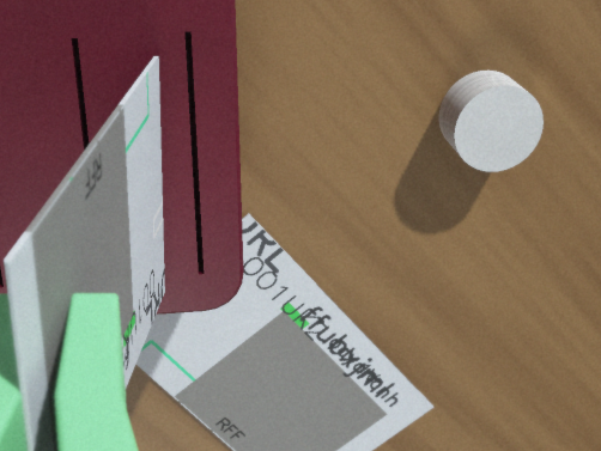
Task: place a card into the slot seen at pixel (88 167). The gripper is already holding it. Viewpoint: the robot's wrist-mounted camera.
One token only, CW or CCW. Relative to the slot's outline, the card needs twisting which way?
CCW

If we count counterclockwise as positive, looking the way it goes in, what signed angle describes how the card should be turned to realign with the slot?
3°

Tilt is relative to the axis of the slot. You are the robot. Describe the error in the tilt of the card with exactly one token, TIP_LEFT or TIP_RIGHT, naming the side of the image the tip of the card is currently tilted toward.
TIP_RIGHT

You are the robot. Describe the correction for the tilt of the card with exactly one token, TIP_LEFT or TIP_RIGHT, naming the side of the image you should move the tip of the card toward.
TIP_LEFT

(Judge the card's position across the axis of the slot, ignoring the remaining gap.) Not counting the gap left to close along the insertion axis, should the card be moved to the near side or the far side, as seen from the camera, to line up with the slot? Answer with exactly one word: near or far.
near

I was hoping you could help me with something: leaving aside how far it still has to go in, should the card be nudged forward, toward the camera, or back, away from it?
forward

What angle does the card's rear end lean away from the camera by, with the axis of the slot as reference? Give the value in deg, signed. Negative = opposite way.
4

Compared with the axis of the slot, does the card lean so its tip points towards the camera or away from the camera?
towards

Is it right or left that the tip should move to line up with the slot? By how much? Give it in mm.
left, 15.3 mm

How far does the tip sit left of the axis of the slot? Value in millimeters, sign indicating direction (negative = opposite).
-15.3
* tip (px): (160, 181)
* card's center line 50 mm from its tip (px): (98, 301)
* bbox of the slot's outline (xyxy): [71, 43, 103, 276]
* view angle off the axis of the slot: 21°
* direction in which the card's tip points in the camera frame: [0.17, -0.50, 0.85]
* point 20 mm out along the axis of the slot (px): (83, 203)
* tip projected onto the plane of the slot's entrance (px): (160, 177)
